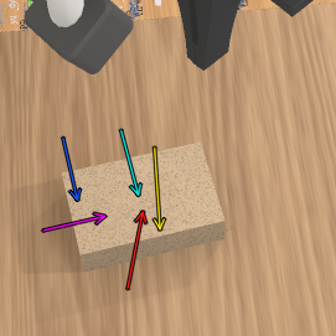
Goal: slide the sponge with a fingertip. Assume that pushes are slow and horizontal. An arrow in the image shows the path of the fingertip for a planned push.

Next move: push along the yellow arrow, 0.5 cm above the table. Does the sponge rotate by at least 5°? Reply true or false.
true
